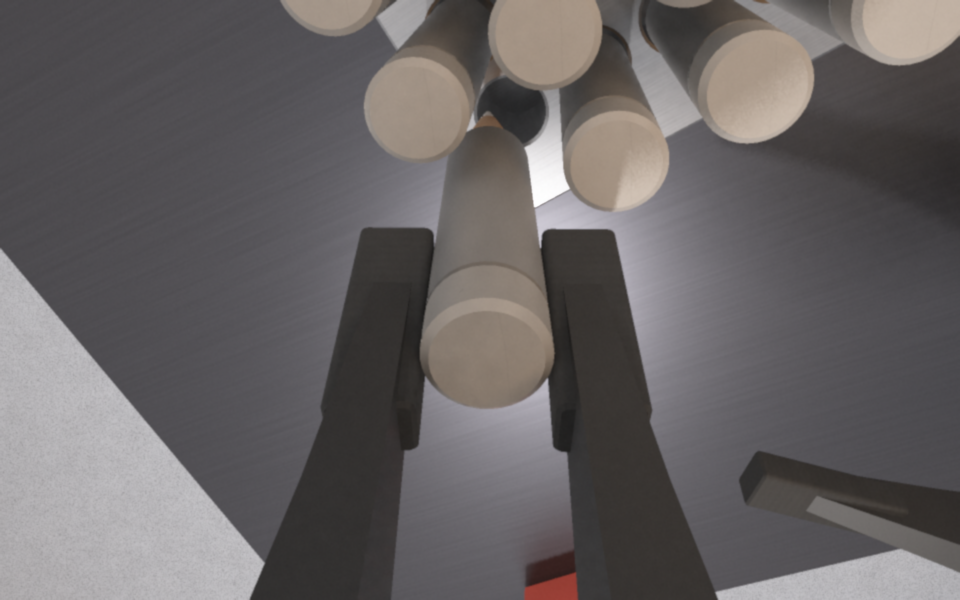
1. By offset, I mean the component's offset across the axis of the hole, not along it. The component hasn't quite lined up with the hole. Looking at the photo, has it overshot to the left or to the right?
It has overshot to the left.
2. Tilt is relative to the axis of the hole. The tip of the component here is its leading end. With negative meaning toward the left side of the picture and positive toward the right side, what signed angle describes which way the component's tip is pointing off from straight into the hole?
-4.0°
